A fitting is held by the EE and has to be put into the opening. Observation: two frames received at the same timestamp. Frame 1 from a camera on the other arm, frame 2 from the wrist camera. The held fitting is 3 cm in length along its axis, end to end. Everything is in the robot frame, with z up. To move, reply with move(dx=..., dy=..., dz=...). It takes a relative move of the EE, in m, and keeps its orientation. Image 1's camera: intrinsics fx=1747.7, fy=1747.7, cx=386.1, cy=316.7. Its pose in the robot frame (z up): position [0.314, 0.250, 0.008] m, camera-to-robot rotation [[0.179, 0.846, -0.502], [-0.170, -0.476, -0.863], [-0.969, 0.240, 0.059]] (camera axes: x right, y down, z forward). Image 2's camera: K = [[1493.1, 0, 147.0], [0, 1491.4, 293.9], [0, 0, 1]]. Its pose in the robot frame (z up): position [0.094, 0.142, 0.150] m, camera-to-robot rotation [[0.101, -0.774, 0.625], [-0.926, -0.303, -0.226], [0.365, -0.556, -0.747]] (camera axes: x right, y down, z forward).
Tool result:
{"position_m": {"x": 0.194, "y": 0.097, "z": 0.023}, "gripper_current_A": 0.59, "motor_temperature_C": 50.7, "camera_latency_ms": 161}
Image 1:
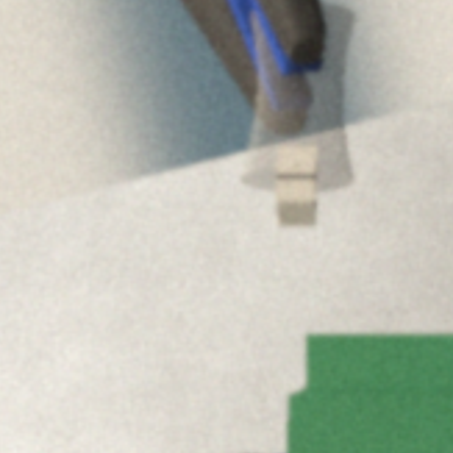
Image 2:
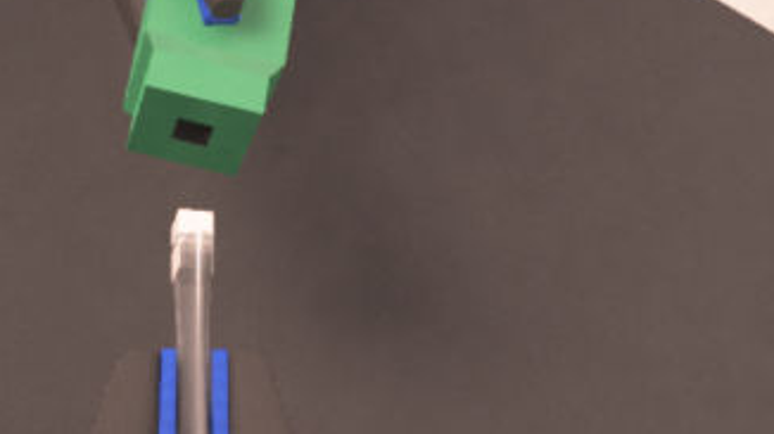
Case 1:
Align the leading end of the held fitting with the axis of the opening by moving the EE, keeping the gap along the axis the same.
move(dx=0.002, dy=-0.001, dz=-0.009)
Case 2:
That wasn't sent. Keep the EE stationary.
move(dx=0.000, dy=0.000, dz=0.000)
